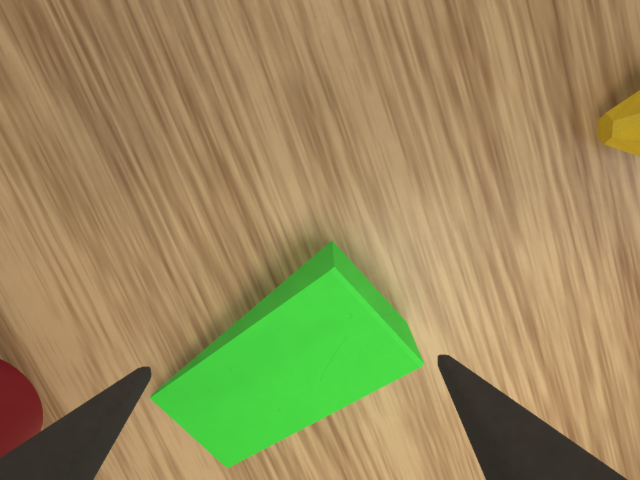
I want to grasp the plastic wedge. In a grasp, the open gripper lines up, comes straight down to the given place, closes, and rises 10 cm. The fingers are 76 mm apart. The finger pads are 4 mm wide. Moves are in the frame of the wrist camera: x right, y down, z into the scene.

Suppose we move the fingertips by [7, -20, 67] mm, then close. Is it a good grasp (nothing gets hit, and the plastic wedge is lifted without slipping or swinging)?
No

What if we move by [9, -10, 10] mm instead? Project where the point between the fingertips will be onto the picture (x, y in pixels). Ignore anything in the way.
[325, 321]

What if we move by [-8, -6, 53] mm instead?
[281, 313]
